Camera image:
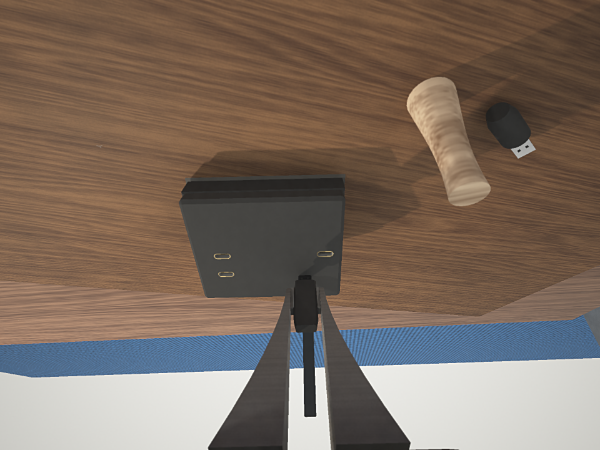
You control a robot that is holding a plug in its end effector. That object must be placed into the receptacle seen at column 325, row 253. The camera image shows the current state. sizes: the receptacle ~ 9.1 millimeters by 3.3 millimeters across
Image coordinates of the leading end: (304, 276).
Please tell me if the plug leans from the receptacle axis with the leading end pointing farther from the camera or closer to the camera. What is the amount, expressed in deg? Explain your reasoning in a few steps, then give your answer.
If it were straight, the plug would be seen about 44° from end-on
It's seen about 37° from end-on
Its rear end leans 44 - 37 = 7° closer to the camera, so its leading end points farther from the camera
So: Farther, 7 degrees
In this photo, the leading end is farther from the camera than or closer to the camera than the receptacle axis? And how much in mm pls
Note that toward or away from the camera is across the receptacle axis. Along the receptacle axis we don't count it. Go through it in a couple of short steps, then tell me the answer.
Leading end at (304, 276), receptacle at (325, 253)
Gap along the axis ≈ 0.3 mm
Pushed straight in, it lands at (304, 276)
Its miss has a component of 21.1 px farther from the camera
Scale that way ≈ 1.24 px/mm
Offset = 21.1 / 1.24 = 17.0 mm
So: Farther, 17.0 mm
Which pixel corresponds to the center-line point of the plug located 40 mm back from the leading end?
(306, 324)
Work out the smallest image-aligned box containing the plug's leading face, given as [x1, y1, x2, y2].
[298, 274, 311, 278]
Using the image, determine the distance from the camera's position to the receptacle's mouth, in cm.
18.6 cm
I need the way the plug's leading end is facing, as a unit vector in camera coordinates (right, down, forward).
[-0.01, -0.46, 0.89]
